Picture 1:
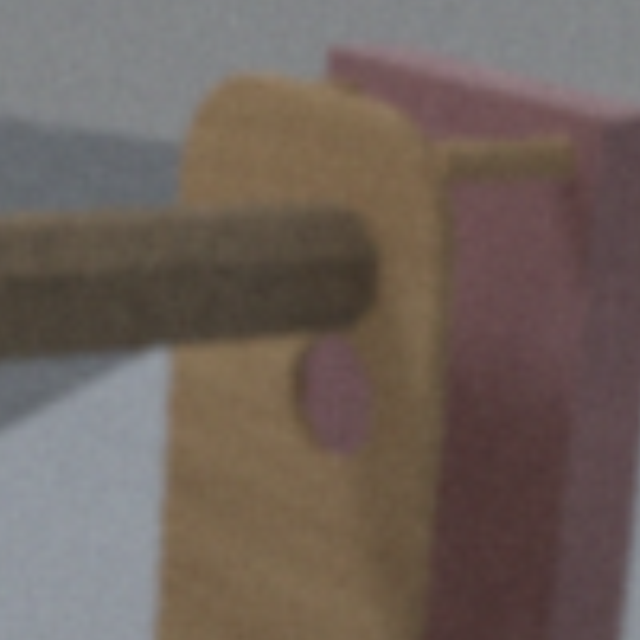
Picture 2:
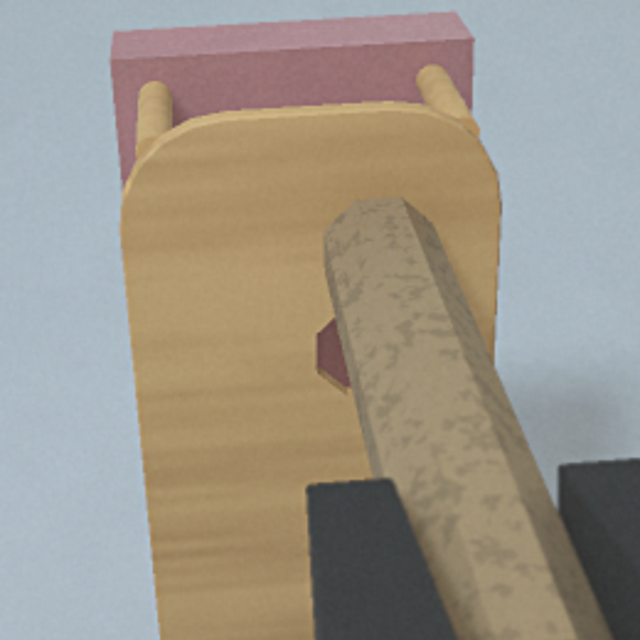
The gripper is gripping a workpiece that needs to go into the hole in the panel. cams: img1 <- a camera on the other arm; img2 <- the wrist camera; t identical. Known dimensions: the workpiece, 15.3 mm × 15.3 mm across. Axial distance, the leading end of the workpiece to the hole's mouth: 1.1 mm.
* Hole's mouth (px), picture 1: [330, 398]
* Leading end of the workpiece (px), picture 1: [338, 265]
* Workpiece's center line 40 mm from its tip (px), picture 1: [57, 284]
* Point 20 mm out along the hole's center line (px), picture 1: [198, 414]
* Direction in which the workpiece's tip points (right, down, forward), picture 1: [0.68, -0.13, 0.72]
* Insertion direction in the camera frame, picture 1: [0.68, -0.14, 0.72]
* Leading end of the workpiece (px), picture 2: [378, 248]
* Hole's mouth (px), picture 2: [370, 350]
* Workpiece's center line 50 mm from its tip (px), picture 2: [451, 469]
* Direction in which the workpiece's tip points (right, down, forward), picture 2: [-0.07, -0.43, 0.90]
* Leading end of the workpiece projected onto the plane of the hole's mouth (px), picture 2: [377, 244]
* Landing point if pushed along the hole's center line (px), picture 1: [345, 265]
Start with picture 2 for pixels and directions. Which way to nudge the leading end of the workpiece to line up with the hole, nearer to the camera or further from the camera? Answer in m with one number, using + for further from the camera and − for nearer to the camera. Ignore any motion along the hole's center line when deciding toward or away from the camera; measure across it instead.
0.0165
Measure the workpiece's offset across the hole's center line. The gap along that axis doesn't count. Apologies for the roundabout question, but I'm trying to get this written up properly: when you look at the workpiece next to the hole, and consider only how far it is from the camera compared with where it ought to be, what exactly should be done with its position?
Move it farther from the camera
